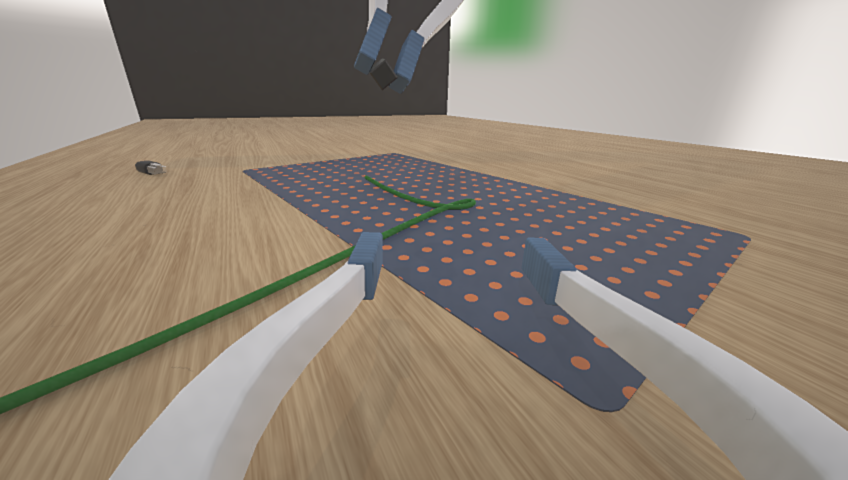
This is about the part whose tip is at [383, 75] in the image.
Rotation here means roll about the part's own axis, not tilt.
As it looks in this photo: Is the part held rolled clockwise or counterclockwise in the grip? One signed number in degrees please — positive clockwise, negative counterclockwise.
+26
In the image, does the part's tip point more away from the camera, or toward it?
toward
